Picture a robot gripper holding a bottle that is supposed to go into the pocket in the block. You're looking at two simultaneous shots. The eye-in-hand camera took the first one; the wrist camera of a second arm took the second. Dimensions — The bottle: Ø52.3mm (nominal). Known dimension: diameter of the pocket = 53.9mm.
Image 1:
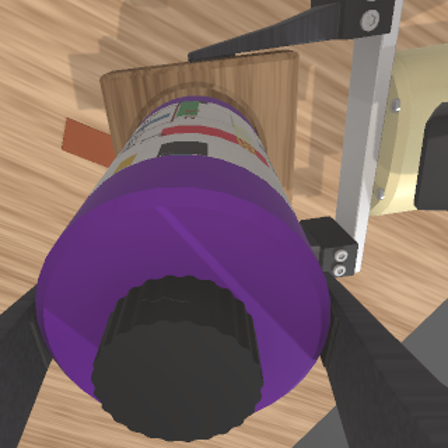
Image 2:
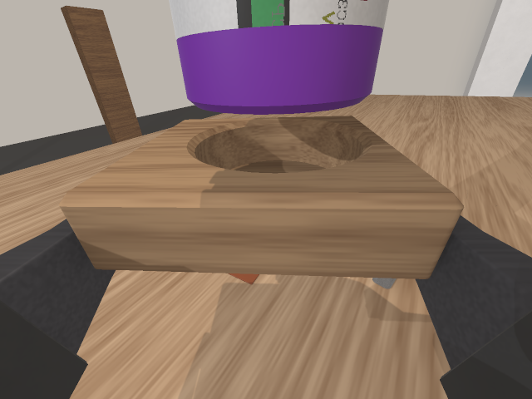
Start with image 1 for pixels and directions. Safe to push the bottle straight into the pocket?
Yes. It's lined up and straight, so guide it straight in.

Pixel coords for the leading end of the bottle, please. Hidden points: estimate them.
(195, 172)

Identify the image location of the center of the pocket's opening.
(195, 164)

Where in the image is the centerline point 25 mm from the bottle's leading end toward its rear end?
(193, 194)

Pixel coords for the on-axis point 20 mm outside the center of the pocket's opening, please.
(194, 179)

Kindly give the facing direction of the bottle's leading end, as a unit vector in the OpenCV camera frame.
[0.04, -0.60, 0.80]

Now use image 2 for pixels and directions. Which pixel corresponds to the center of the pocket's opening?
(277, 136)

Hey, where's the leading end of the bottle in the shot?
(276, 98)

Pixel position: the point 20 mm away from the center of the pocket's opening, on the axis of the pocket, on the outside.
(276, 67)

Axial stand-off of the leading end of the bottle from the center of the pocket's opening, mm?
11.6 mm

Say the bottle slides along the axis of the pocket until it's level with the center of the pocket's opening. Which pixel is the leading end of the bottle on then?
(277, 136)

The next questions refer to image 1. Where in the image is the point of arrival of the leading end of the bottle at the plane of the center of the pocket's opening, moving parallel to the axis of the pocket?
(196, 164)
